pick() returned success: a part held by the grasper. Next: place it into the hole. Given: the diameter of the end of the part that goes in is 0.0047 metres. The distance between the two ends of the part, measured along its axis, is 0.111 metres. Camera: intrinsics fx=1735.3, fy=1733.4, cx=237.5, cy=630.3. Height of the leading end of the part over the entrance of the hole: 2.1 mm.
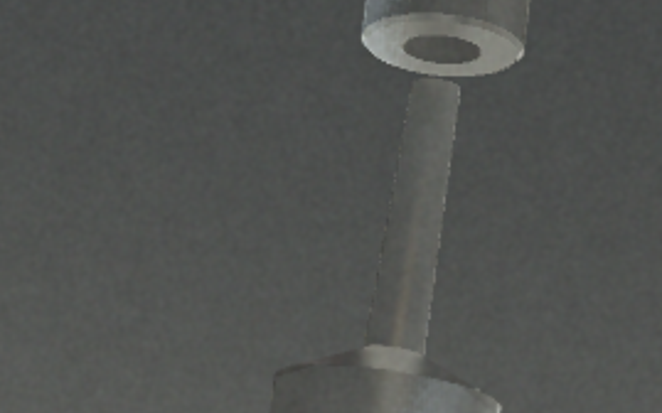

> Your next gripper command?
Swing the part's back end 2° right, pivoting on its tip. Shift the part 2.2 mm towards the camera. Then push it straight in.
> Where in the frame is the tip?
[436, 86]
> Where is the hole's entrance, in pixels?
[441, 49]
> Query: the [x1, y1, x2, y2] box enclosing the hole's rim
[402, 35, 481, 63]
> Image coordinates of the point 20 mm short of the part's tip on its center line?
[395, 340]
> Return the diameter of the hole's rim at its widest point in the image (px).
79 px
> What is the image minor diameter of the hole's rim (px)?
28 px
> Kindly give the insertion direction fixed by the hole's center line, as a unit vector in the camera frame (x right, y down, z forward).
[0.12, -0.99, 0.01]
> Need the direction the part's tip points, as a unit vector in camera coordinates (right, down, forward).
[0.16, -0.99, 0.03]
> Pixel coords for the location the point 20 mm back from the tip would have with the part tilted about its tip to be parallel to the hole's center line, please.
[405, 342]
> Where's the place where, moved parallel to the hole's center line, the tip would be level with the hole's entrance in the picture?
[439, 59]
